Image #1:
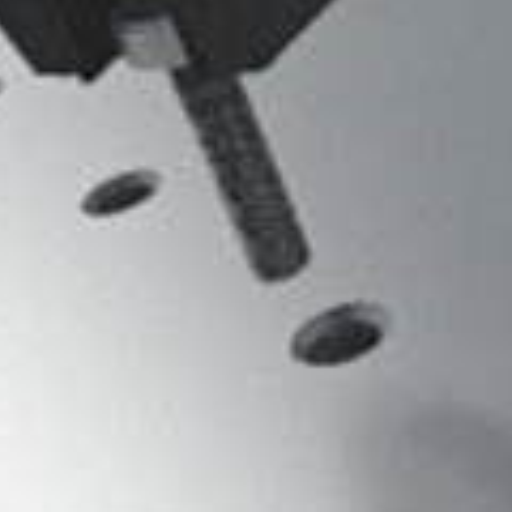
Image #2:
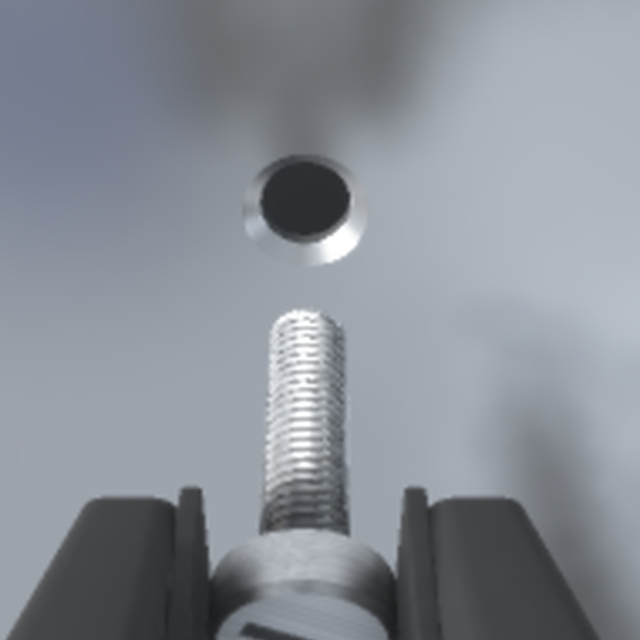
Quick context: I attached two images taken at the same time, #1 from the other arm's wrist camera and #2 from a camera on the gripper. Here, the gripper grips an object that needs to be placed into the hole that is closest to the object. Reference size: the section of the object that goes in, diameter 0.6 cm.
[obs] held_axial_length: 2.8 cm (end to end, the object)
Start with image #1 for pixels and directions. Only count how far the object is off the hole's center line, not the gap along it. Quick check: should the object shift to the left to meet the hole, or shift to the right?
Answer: It should shift to the right.

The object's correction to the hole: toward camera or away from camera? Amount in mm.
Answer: Away from camera, 3 mm.

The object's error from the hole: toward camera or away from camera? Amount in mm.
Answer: Toward camera, 3 mm.

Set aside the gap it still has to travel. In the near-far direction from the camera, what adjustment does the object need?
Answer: Move it farther from the camera.
